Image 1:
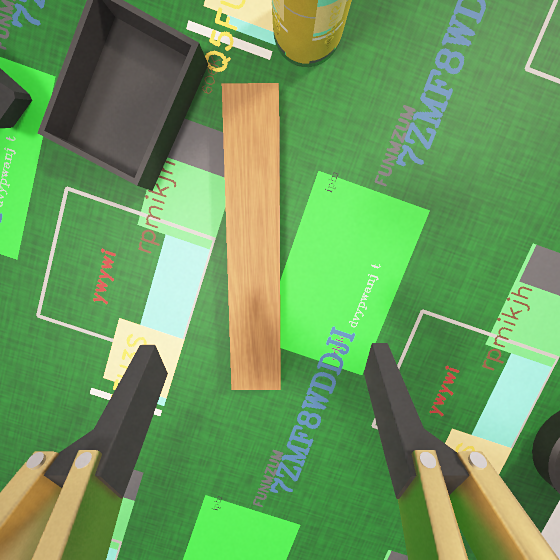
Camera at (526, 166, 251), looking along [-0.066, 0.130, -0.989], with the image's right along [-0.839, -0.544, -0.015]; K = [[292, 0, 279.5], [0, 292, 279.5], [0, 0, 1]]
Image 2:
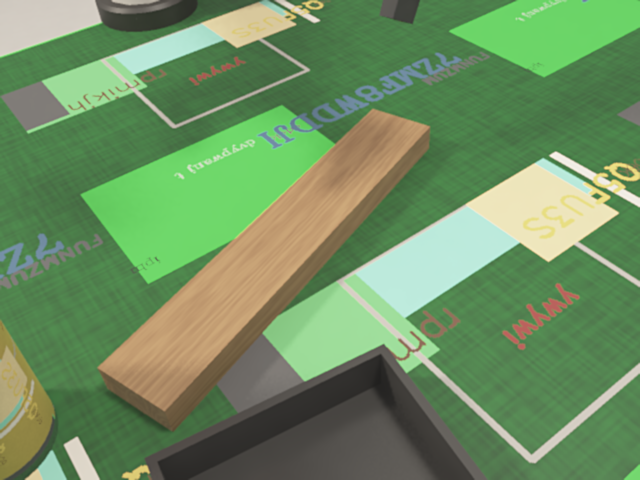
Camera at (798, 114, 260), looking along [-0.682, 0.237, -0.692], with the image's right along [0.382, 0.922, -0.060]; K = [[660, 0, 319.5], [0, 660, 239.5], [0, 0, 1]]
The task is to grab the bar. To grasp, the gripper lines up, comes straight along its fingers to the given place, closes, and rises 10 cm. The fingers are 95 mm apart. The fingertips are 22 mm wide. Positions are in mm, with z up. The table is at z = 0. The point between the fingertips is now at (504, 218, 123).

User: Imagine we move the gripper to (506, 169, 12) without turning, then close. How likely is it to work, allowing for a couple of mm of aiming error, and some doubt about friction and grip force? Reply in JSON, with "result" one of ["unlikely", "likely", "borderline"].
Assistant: {"result": "unlikely"}

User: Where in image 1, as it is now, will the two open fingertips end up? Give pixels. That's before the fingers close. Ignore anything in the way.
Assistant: (245, 254) and (362, 252)

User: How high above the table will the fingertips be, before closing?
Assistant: 12 mm

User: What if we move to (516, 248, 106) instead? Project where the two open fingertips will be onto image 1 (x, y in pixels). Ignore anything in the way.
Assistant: (126, 378) and (305, 377)

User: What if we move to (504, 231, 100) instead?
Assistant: (168, 360) and (341, 359)
